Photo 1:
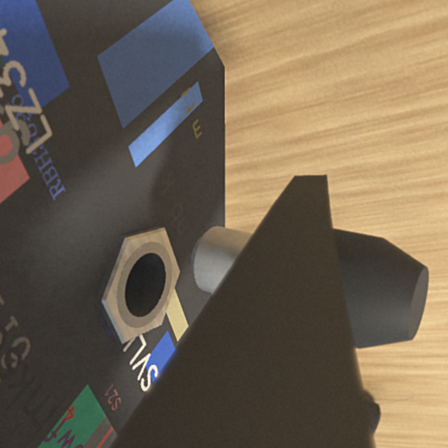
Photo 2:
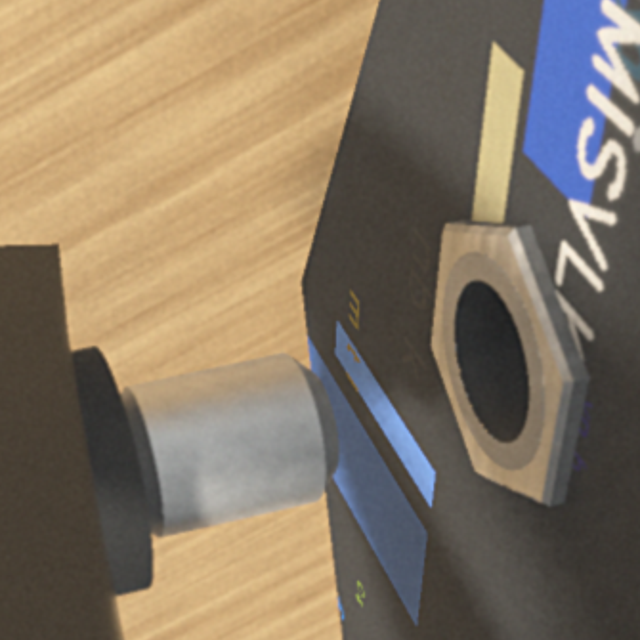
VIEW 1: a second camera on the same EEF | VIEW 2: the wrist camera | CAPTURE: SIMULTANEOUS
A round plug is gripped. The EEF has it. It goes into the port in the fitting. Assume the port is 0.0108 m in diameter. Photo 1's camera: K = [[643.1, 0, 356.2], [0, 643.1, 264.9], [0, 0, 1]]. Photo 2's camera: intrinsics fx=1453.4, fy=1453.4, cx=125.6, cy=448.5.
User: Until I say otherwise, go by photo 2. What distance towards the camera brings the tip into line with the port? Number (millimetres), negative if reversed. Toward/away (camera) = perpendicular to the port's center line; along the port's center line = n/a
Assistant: +6.5

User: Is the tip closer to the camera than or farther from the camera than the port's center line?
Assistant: Farther

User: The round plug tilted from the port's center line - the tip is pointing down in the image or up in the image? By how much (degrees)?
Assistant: 0 deg
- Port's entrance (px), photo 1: [146, 284]
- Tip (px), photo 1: [203, 256]
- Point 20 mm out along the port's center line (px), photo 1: [255, 311]
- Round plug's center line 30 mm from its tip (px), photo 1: [386, 296]
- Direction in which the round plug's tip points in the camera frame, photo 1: [-0.94, -0.19, 0.28]
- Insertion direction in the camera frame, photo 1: [-0.94, -0.19, 0.28]
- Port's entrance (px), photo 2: [490, 361]
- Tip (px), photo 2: [319, 422]
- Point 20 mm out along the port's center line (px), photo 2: [192, 427]
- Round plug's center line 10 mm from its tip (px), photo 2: [177, 454]
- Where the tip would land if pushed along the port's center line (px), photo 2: [457, 391]
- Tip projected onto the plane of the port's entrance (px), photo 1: [149, 245]
